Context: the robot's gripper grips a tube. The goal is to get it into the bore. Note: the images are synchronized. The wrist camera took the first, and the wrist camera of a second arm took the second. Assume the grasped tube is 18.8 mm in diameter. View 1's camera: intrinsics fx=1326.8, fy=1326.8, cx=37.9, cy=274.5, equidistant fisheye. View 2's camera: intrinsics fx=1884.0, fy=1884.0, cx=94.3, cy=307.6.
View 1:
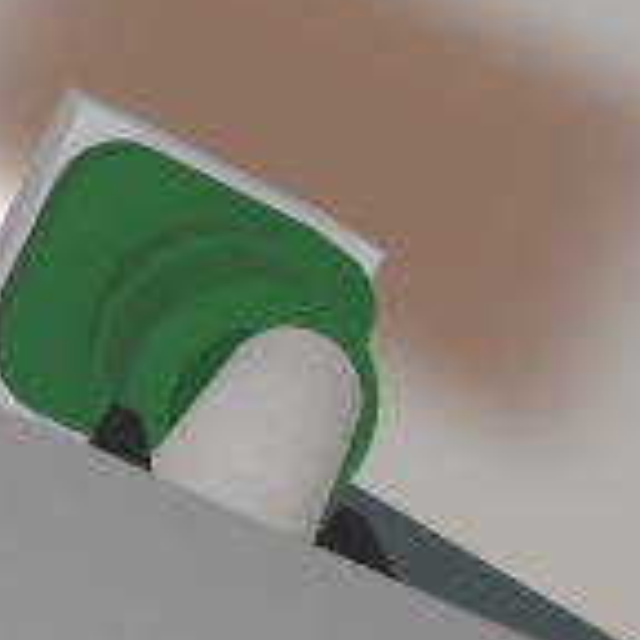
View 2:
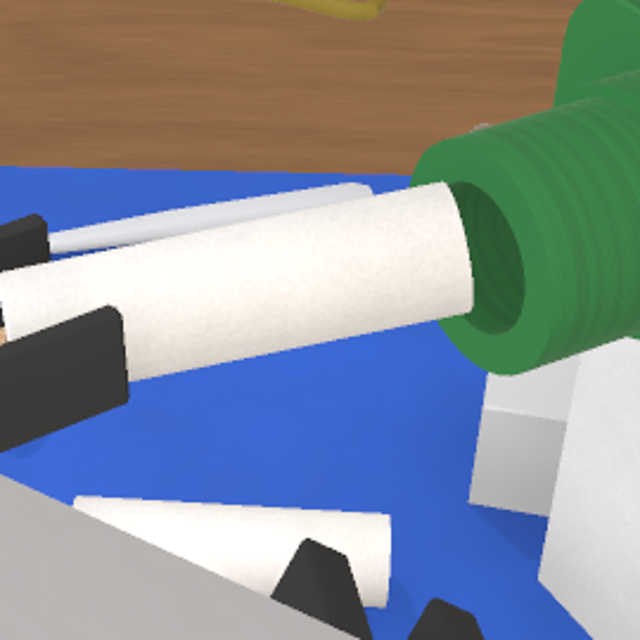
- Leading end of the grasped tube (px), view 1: (290, 396)
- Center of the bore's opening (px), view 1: (253, 411)
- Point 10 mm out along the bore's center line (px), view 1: (268, 435)
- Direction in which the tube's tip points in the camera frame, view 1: [0.34, -0.19, 0.92]
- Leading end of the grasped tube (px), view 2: (455, 247)
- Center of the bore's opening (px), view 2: (476, 258)
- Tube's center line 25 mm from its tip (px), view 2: (280, 283)
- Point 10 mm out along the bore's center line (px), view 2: (417, 277)
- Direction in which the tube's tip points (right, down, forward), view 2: [0.98, -0.20, -0.02]
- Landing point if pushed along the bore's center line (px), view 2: (487, 237)
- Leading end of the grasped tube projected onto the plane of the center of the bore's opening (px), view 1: (281, 384)
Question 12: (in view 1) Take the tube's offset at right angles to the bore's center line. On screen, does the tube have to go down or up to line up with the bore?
Down
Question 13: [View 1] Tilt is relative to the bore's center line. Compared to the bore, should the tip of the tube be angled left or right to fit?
Left.
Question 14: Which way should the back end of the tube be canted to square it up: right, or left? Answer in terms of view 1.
It should be canted right.
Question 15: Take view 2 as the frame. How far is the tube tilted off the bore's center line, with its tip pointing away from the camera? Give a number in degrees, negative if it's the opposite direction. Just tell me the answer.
-21
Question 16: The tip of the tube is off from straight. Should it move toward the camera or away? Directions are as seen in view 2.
away
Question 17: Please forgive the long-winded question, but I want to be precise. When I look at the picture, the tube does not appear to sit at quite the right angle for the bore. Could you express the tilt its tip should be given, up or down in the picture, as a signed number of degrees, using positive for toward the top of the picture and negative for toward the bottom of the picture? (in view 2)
+6°
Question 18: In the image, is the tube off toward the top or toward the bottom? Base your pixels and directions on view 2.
Top
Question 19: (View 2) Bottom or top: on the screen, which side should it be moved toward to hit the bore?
bottom
